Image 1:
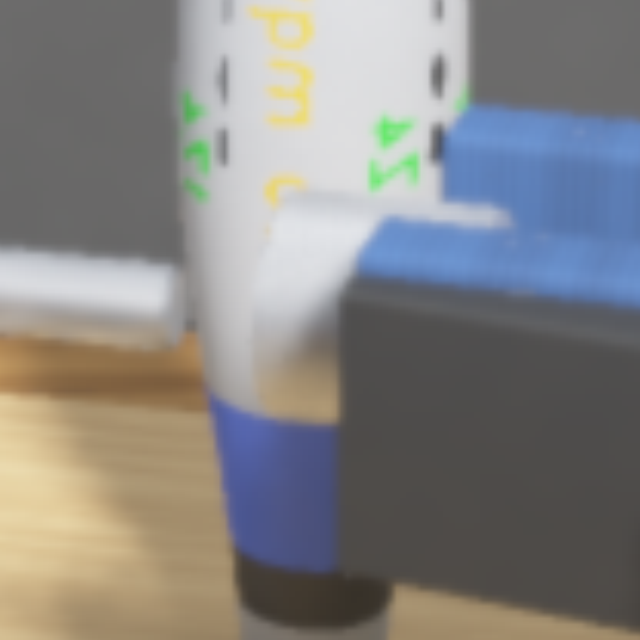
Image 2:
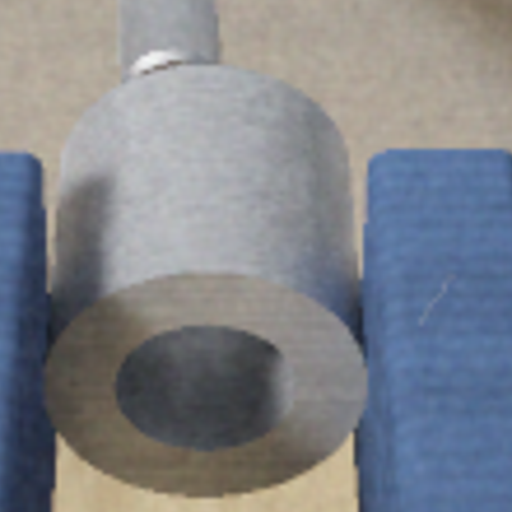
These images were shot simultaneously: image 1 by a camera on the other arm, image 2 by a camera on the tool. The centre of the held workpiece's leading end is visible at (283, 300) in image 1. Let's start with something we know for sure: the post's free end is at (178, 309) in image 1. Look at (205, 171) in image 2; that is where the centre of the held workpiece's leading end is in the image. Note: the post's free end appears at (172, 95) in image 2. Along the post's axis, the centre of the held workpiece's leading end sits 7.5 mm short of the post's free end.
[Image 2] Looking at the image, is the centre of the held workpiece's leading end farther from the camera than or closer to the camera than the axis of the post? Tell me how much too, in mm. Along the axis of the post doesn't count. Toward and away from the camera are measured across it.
0.9 mm closer

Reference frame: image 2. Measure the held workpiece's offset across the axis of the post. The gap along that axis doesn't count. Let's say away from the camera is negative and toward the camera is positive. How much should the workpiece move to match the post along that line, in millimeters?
-0.9 mm
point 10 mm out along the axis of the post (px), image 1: (313, 324)
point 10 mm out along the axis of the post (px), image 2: (180, 219)
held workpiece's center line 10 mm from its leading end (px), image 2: (205, 309)
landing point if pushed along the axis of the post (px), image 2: (198, 81)
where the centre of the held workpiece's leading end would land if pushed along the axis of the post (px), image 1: (184, 289)

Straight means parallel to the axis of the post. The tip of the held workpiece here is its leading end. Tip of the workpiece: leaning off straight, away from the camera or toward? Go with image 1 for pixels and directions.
Away

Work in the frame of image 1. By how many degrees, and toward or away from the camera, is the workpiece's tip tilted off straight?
3 degrees, away from the camera.
